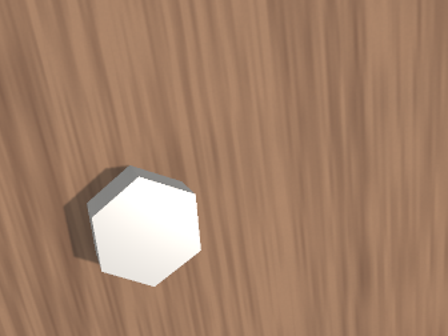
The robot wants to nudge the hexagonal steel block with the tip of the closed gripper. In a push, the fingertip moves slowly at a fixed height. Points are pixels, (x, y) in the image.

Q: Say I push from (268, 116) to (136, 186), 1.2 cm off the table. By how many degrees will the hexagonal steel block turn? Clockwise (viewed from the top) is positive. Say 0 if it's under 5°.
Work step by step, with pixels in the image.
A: In the image, it goes mostly left.
The center of mass is at (142, 226).
The push's line passes above the center of mass.
Pushing left, above the center of mass, turns it counterclockwise.
Answer: -21
